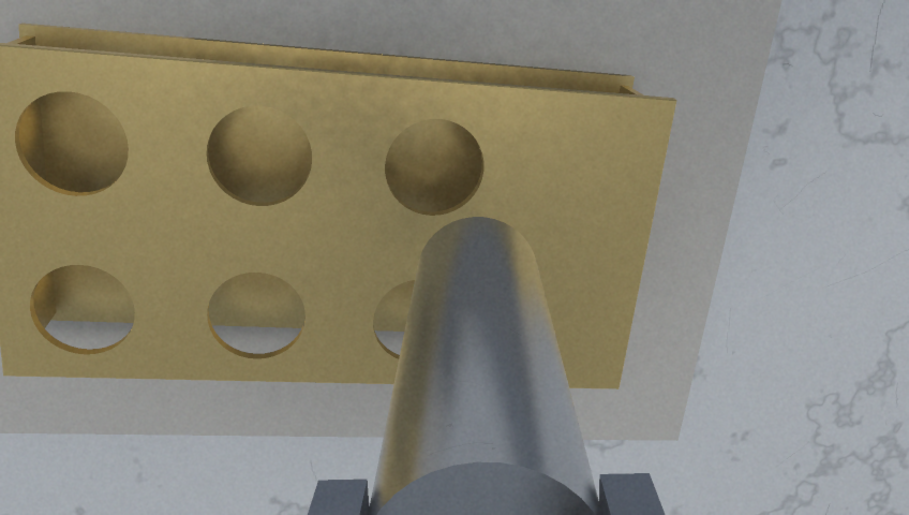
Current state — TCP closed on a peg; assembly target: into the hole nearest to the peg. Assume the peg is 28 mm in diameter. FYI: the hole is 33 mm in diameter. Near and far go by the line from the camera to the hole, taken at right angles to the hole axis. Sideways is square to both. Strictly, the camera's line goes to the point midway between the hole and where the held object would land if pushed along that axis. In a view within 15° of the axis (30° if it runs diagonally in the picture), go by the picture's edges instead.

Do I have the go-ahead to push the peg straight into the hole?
Not yet. Tilt the peg's tail end 6 degrees to the right and 8 degrees further from the camera, pivoting on its leading end. Then slide it straight in.
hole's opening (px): (434, 168)
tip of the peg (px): (477, 275)
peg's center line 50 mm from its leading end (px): (479, 364)
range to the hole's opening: 27.8 cm
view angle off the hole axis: 17 degrees
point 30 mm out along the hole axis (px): (446, 196)
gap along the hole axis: 90.3 mm
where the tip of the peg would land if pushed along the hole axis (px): (433, 167)
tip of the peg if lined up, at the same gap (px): (478, 276)
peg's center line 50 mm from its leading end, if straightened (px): (522, 387)
